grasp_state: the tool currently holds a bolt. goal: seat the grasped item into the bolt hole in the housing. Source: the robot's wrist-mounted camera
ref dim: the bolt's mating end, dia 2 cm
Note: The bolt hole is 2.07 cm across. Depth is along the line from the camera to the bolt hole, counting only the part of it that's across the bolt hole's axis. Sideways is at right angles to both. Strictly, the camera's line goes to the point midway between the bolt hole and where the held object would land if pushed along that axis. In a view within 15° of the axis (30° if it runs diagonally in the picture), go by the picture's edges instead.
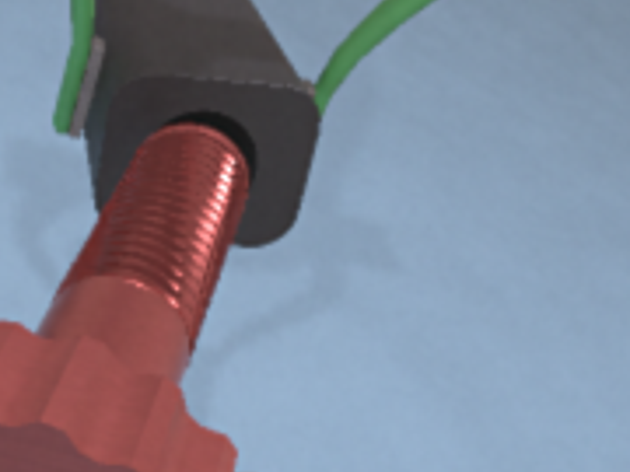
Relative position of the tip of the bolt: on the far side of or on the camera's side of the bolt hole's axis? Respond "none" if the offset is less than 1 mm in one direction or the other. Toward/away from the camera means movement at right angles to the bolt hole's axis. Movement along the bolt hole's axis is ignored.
Camera's side
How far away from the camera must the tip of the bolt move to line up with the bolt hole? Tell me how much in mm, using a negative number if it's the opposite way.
4.9
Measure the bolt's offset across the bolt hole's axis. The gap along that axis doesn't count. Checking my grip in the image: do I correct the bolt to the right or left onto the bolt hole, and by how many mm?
Right, 2.0 mm
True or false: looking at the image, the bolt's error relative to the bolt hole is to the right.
False
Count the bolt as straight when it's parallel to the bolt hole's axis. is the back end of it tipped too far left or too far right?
left
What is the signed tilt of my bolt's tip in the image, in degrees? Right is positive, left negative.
16.9°
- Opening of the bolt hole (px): (198, 167)
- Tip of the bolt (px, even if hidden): (189, 179)
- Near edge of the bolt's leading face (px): (174, 128)
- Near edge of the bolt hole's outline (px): (180, 114)
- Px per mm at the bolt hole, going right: 5.8
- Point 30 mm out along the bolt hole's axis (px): (224, 245)
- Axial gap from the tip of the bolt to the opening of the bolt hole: 13.9 mm
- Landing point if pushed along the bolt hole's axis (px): (179, 146)
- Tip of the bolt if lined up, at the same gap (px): (209, 200)
